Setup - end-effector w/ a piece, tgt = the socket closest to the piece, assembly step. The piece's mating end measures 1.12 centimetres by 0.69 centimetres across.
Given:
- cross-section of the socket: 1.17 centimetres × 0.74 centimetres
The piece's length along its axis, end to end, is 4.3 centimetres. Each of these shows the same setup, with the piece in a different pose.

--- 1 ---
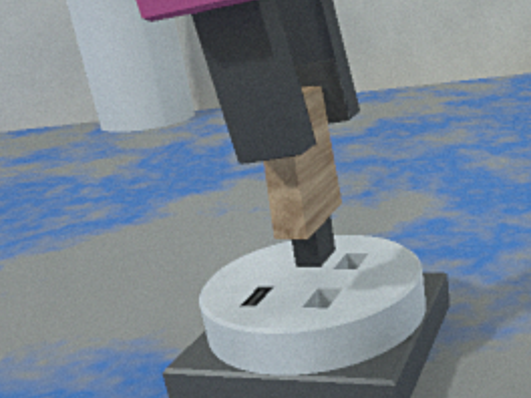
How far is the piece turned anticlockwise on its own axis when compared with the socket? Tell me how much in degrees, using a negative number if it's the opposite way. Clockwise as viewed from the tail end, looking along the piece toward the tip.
0.0

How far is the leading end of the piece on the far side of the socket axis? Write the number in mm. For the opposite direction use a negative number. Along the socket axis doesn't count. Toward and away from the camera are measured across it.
0.0

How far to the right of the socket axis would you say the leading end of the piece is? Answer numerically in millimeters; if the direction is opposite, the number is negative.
0.0

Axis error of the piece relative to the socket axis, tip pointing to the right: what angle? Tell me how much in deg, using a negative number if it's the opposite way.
0.0

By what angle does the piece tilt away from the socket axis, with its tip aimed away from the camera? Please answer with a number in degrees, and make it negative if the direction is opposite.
0.0

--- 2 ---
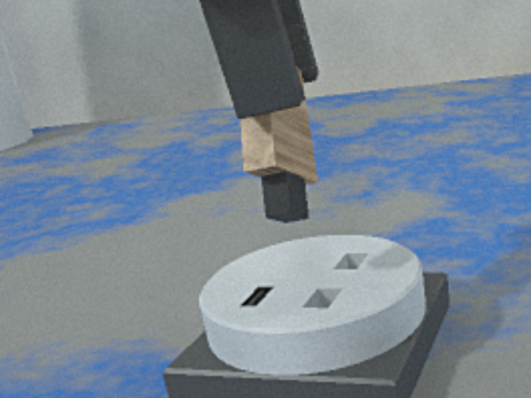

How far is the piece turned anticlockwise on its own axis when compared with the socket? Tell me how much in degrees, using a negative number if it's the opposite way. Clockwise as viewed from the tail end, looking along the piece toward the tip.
+0.9

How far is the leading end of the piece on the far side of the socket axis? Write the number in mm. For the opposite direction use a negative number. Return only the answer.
+2.9

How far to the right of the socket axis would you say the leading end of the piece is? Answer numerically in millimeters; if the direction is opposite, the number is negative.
-5.5

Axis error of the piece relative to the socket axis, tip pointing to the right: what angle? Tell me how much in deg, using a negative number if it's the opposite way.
-2.9

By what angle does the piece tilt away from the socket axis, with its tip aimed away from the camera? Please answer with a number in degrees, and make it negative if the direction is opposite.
-29.1

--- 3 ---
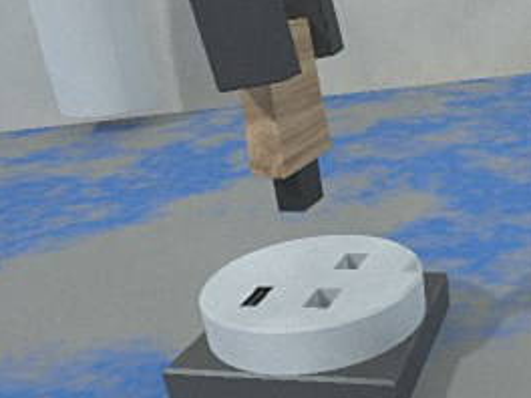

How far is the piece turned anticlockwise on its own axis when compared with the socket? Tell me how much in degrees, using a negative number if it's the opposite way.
-4.1

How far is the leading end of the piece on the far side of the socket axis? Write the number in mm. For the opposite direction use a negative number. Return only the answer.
-4.3

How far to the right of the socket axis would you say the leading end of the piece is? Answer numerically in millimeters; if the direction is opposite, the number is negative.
-1.4

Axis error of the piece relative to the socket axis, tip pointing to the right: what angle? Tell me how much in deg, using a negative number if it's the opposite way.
+0.5

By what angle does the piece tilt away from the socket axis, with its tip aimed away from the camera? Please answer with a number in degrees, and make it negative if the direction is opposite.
-0.9

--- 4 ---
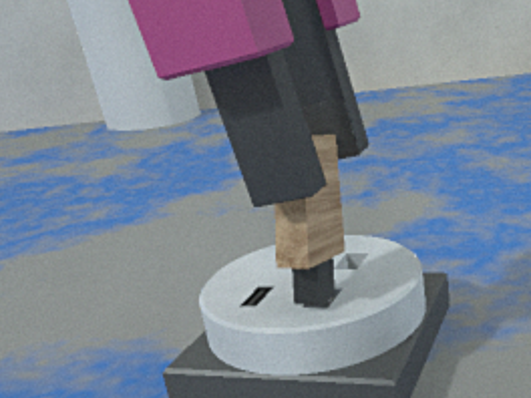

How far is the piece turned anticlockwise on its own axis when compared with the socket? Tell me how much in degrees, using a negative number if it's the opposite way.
0.0

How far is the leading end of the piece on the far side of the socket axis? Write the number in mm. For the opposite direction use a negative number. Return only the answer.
-3.7

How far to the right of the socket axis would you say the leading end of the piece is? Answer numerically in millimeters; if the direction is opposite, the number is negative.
-2.1

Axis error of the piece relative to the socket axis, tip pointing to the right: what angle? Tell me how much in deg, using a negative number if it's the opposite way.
-5.9

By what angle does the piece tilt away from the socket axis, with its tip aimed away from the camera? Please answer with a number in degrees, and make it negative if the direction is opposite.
-13.0

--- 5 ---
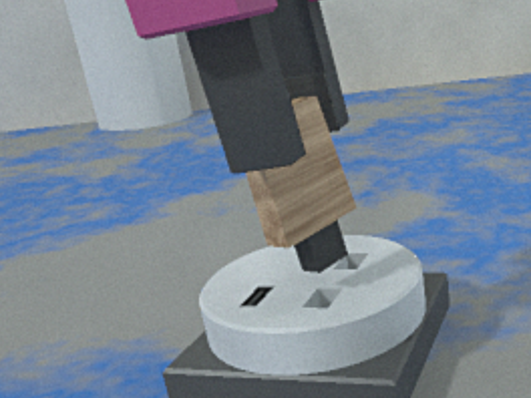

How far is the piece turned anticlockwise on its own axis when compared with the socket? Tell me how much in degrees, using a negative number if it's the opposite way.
-25.6

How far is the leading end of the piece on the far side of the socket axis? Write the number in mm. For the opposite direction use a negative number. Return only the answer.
+4.7

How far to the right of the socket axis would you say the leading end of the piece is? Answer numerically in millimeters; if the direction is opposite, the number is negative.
+2.3

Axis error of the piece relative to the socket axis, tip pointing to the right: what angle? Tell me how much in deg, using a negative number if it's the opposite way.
+8.8

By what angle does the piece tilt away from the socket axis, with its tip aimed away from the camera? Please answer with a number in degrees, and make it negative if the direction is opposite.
-2.2

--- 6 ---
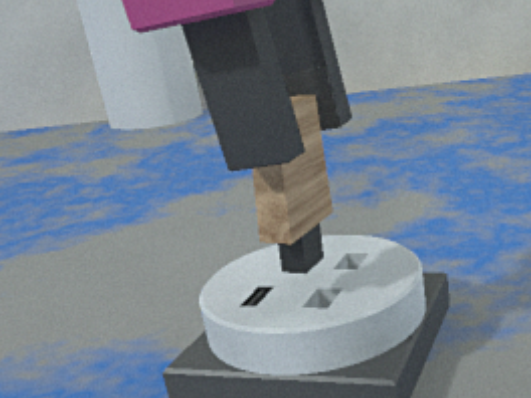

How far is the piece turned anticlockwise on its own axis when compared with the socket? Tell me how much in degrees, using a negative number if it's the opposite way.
-3.2

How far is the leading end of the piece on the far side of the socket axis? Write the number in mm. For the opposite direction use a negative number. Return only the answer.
+1.7

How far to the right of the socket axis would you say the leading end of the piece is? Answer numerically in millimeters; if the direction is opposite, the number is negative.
-3.6

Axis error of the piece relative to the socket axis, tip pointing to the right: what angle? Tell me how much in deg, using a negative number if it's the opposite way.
-2.0

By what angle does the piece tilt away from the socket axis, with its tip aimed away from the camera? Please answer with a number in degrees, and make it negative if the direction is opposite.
-2.1

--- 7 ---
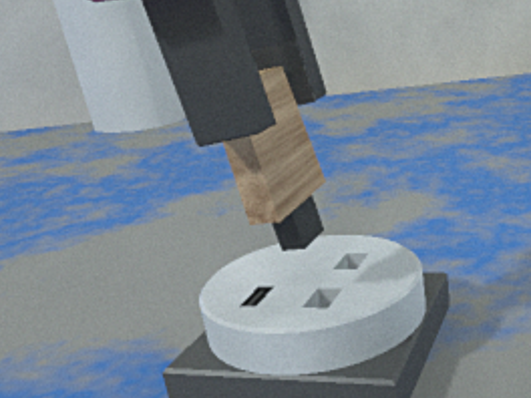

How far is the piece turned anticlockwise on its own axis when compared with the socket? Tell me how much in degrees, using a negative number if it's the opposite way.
-6.2

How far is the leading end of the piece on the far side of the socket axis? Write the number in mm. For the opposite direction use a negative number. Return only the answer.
+1.2

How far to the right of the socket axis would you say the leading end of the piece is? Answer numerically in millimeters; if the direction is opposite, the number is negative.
-2.5

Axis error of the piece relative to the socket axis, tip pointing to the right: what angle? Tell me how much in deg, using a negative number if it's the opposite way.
+9.5
